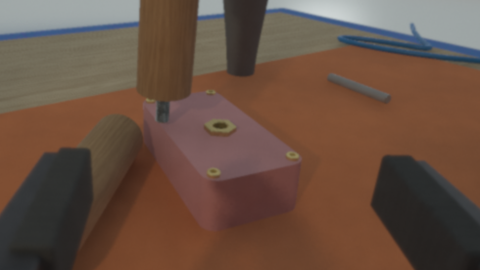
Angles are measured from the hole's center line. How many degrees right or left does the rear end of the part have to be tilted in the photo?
3° left.

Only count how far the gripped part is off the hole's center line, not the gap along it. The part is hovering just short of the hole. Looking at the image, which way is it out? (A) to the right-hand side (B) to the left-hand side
B

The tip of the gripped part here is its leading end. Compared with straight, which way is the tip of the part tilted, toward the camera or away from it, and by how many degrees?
Away from the camera, 3°

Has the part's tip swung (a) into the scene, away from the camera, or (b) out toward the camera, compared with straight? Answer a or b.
a

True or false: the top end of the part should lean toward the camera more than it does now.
False

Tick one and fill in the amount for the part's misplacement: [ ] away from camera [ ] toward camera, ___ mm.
Away from camera, 3 mm
